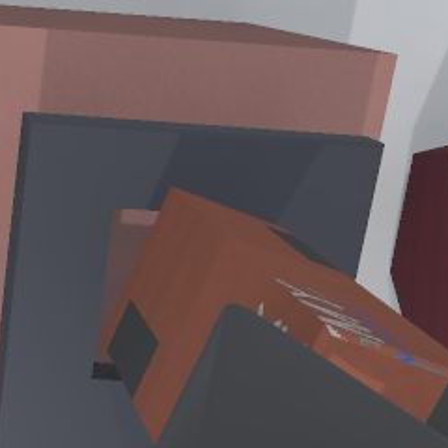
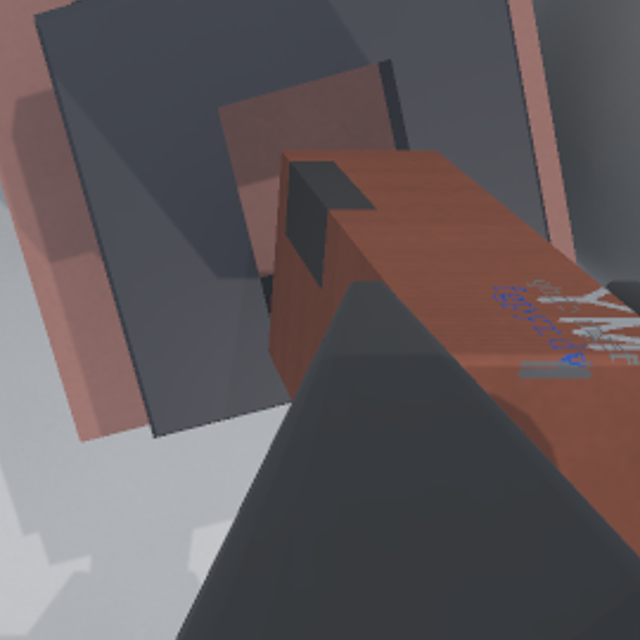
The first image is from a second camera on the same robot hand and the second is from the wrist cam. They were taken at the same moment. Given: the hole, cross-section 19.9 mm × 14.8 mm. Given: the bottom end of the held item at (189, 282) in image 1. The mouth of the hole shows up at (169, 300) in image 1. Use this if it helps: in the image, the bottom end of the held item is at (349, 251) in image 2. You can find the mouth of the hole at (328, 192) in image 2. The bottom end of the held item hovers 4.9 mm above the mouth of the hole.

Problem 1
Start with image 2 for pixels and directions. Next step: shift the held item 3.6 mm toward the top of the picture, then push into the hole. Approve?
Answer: No. Roll the held item 16° counterclockwise, as seen from its rear end. Then make that move, and guide it straight in.

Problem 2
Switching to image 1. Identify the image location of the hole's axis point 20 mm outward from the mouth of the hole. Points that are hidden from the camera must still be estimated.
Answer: (224, 372)

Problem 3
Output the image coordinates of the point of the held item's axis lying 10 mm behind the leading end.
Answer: (217, 315)

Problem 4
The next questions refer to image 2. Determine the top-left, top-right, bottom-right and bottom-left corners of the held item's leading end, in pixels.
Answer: (286, 155), (428, 155), (409, 344), (273, 344)

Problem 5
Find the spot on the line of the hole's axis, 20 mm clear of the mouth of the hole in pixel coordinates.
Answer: (396, 276)

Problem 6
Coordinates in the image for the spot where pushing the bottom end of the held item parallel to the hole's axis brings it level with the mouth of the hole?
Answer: (334, 232)

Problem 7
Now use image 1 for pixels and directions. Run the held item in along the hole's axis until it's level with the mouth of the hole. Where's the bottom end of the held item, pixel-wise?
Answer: (176, 268)

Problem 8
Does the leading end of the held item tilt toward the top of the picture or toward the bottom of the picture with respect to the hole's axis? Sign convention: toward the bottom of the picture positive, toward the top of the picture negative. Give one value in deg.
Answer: 0
